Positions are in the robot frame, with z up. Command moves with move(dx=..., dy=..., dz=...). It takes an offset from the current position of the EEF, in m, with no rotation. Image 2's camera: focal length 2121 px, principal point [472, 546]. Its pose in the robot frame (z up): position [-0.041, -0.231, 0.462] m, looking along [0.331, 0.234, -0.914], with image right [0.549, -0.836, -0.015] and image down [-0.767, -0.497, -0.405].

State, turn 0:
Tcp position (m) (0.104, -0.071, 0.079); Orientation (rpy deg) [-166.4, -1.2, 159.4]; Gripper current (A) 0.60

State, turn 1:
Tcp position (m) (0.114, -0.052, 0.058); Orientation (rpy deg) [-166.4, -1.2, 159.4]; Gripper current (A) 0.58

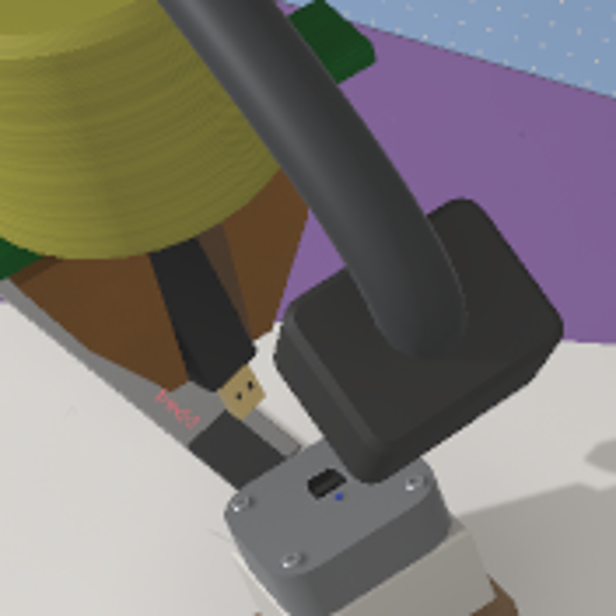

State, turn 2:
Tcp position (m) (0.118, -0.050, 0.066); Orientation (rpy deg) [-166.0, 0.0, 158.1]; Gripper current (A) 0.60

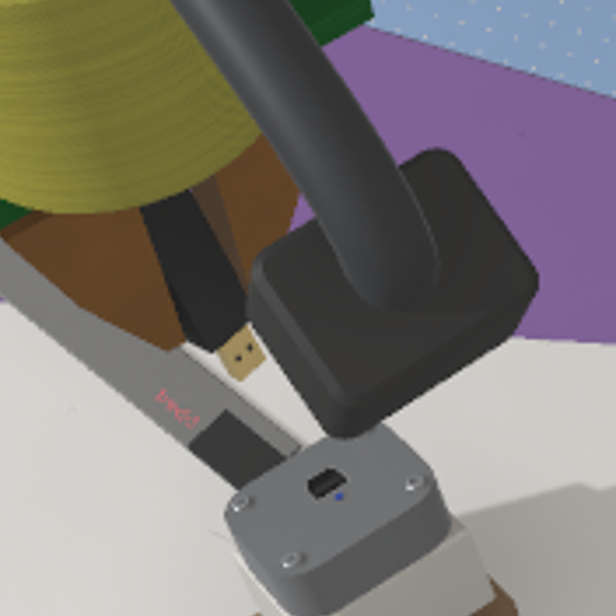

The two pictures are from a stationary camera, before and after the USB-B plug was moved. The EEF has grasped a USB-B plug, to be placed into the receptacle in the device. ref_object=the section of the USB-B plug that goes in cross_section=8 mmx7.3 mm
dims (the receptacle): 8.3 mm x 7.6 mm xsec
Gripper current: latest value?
0.60 A
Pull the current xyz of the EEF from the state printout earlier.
(0.118, -0.050, 0.066)
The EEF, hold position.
move(dx=0.000, dy=0.000, dz=0.000)
